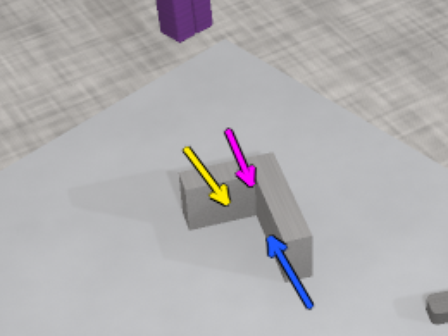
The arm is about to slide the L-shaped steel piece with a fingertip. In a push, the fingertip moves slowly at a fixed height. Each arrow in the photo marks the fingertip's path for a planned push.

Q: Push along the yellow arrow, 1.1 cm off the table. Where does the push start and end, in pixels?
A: From (186, 149) to (226, 202)

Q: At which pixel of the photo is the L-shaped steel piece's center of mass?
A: (256, 208)

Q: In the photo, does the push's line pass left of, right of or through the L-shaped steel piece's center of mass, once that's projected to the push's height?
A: Left of it

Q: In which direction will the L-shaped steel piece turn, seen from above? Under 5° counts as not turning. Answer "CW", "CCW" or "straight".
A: CCW
